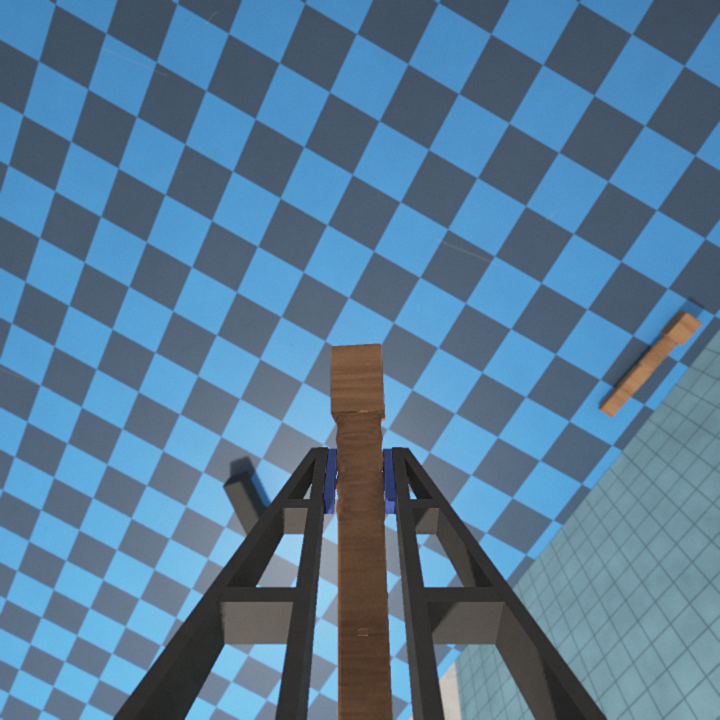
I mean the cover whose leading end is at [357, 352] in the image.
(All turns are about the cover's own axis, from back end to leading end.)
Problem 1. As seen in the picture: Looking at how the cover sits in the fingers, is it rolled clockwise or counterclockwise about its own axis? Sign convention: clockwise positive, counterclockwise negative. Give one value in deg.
-5
